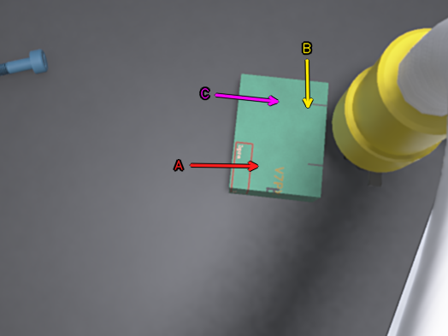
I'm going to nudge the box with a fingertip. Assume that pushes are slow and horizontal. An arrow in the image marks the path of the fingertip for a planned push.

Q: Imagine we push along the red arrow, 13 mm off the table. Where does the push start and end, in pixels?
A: From (191, 165) to (256, 166)

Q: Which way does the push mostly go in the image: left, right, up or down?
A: right

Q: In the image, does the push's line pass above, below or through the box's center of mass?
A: Below it

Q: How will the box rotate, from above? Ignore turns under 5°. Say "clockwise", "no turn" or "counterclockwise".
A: counterclockwise
